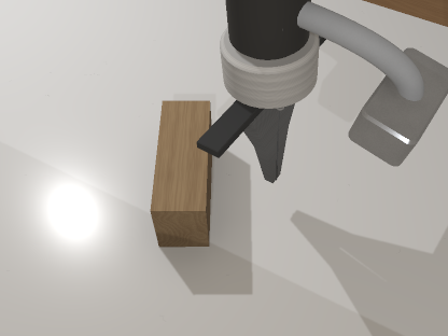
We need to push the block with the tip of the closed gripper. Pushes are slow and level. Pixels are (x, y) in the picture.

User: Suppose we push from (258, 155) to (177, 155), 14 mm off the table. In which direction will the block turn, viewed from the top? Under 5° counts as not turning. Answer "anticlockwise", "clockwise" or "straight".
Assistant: anticlockwise
